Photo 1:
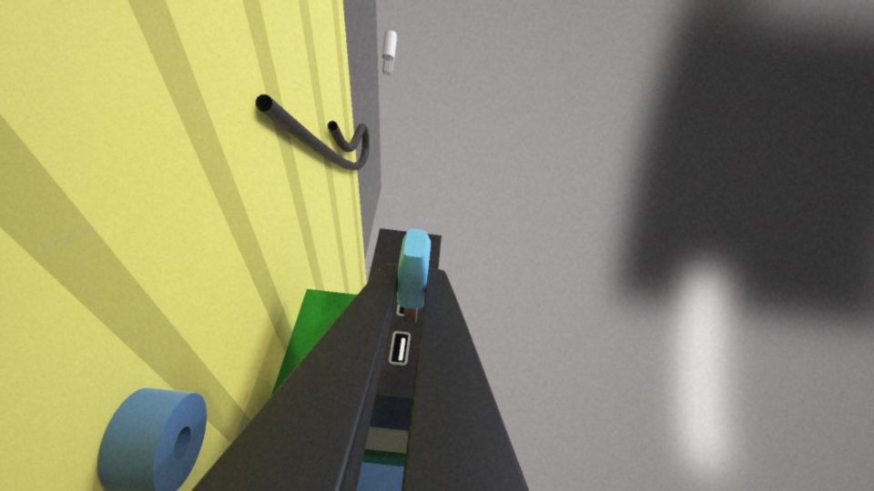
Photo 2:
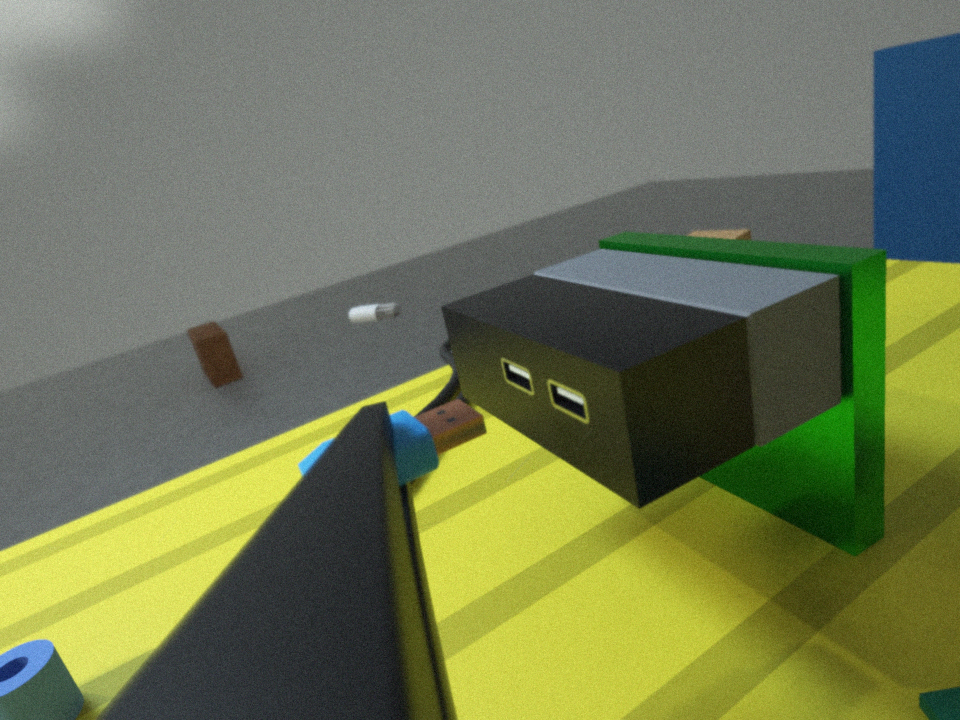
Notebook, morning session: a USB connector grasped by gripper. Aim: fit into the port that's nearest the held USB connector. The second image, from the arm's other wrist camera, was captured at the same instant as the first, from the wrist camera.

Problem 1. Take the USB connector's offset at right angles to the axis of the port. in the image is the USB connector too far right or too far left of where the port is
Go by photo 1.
too far right

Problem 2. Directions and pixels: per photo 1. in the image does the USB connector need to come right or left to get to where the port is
left

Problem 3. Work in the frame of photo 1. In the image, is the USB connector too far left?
No

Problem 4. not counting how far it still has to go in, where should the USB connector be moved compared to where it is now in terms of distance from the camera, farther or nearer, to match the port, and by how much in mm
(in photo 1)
nearer, 4.9 mm
